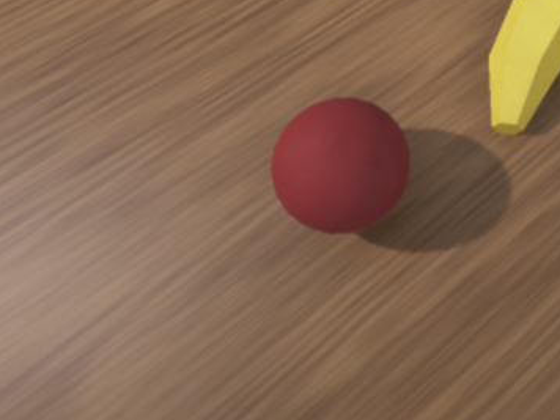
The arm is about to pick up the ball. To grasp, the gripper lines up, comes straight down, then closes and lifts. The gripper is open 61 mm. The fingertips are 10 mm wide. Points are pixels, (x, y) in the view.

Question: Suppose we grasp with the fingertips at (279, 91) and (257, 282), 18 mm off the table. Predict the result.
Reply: A finger catches its edge, and pushes it aside.
